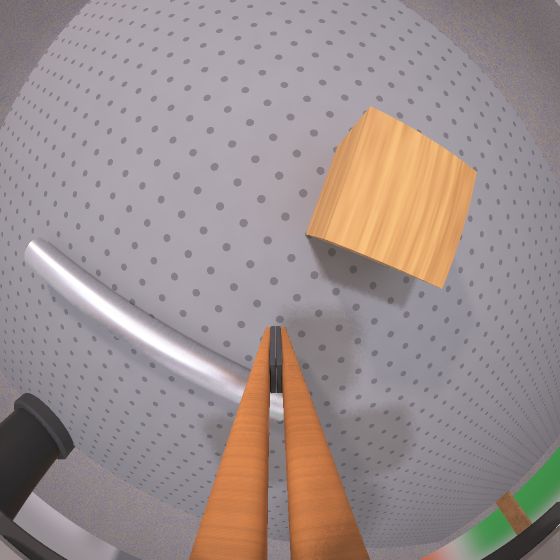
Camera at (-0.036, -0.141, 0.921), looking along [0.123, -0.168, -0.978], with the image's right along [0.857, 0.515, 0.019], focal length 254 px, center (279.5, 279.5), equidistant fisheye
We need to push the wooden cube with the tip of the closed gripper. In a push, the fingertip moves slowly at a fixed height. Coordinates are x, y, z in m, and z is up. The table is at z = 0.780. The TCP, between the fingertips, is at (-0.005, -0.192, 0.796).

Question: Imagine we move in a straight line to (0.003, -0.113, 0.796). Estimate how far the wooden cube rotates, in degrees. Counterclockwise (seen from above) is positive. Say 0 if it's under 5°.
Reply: 0
